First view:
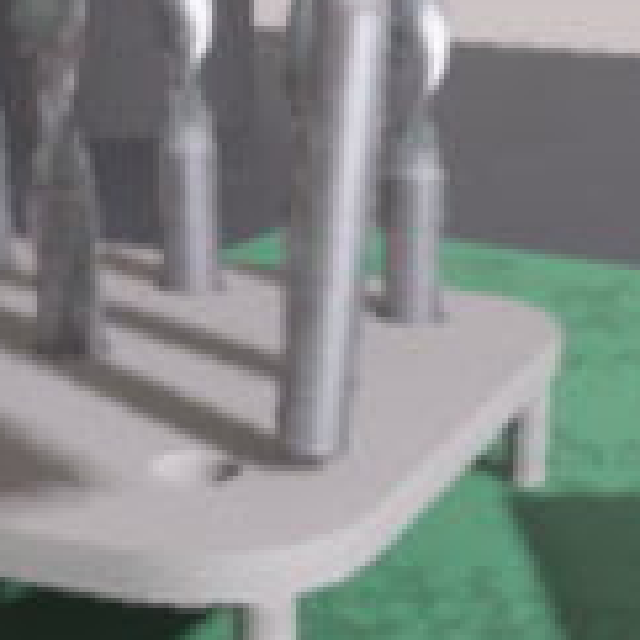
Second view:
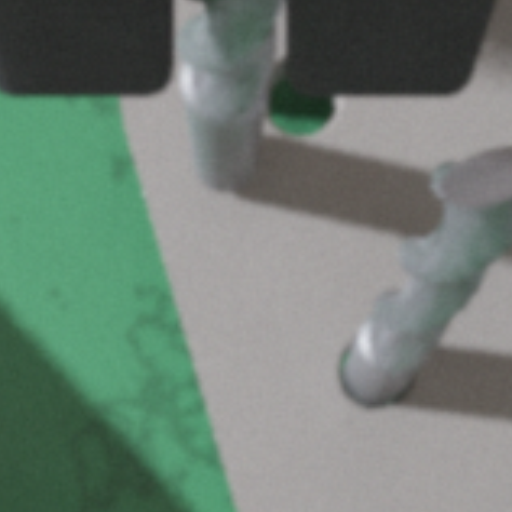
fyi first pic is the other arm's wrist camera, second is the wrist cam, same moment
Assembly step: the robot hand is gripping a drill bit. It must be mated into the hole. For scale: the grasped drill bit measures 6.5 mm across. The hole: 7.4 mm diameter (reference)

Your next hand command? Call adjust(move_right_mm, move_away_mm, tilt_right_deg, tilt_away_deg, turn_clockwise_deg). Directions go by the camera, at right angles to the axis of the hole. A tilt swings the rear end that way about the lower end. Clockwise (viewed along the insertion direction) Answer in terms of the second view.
adjust(7.2, 6.7, -1, 9, 0)
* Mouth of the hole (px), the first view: x=195, y=468
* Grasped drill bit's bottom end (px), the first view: x=310, y=452
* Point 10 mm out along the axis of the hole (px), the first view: x=191, y=355
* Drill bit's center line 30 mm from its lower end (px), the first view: x=345, y=91
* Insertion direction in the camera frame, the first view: [-0.05, 0.89, 0.46]
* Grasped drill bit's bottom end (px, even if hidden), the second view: x=225, y=157
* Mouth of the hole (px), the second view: x=302, y=95
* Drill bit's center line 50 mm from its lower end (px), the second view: x=227, y=32
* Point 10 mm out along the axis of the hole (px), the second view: x=308, y=53
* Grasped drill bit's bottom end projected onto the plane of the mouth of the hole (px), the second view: x=225, y=162
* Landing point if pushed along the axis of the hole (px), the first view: x=310, y=470
